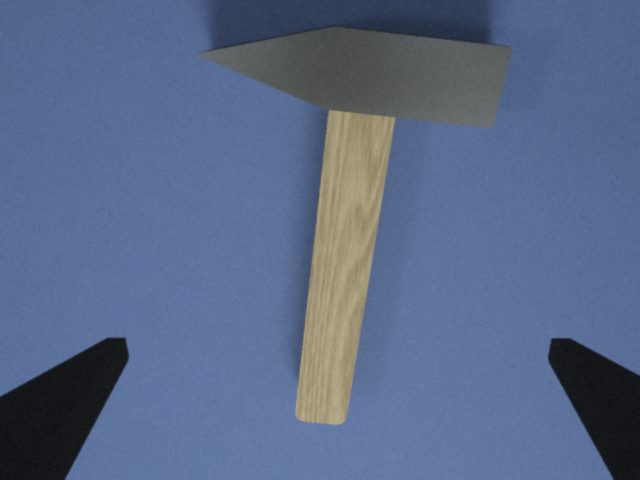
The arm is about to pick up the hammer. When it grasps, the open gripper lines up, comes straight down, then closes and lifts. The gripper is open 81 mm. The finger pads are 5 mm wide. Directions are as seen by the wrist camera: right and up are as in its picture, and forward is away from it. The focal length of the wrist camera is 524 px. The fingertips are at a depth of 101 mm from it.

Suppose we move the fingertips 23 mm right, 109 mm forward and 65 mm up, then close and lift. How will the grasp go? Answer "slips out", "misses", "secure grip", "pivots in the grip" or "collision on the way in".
secure grip

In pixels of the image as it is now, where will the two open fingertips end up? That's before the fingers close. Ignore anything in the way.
(283, 130) and (486, 128)

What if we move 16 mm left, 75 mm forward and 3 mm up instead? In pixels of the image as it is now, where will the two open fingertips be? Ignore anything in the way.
(161, 292) and (403, 291)

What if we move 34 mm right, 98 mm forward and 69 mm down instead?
(310, 475) and (525, 477)

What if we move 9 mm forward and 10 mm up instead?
(143, 290) and (529, 289)

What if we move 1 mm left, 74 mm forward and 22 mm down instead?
(206, 366) and (449, 367)

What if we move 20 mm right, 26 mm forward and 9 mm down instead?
(247, 362) and (585, 363)

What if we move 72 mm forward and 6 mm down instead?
(207, 321) and (453, 321)
